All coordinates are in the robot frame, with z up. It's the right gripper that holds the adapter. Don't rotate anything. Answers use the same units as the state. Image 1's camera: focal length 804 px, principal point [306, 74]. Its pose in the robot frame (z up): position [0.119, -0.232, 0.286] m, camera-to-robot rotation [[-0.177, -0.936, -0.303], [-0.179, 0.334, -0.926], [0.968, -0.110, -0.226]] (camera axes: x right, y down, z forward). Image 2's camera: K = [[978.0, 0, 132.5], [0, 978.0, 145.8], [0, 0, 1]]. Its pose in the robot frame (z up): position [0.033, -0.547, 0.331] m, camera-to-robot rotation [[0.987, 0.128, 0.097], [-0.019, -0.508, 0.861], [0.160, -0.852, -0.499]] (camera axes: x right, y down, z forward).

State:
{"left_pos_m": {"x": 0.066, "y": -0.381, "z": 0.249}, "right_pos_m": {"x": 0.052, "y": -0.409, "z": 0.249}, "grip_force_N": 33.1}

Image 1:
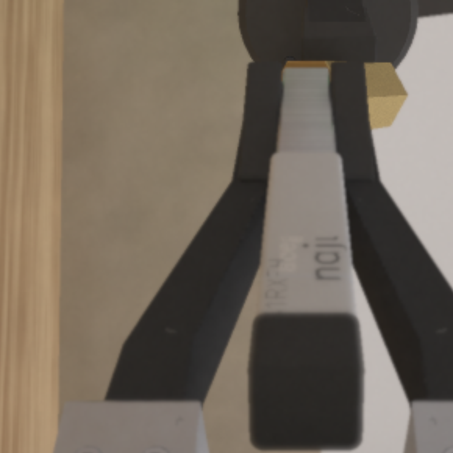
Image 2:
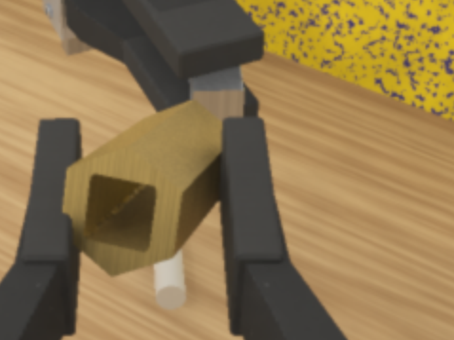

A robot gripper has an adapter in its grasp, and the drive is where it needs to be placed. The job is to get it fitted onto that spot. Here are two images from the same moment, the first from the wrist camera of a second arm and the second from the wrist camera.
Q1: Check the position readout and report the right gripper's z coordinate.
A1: 0.249
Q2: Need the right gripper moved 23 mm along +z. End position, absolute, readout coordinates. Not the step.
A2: {"x": 0.052, "y": -0.409, "z": 0.272}
